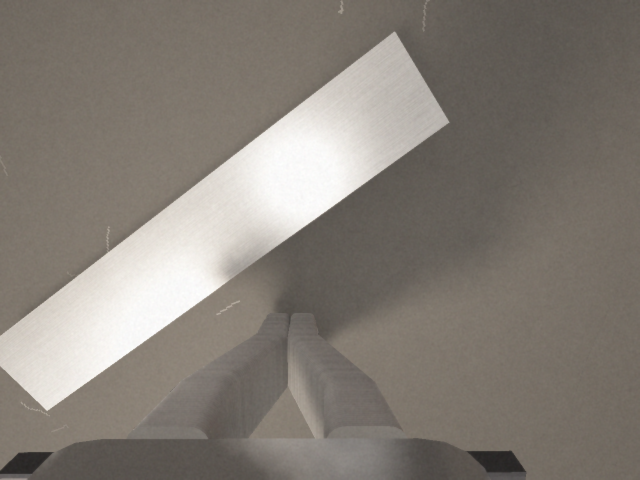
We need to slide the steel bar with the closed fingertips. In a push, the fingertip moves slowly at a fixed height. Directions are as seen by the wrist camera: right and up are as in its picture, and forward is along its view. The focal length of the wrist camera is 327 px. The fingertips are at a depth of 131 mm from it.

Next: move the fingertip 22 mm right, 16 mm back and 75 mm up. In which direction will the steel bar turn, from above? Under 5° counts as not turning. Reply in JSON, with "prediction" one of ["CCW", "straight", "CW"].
{"prediction": "CCW"}

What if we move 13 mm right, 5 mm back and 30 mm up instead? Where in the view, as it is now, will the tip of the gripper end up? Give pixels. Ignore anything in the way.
[322, 265]

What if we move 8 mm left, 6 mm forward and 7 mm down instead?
[273, 354]

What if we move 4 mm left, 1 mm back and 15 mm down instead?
[280, 379]

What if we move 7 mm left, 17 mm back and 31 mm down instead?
[267, 443]
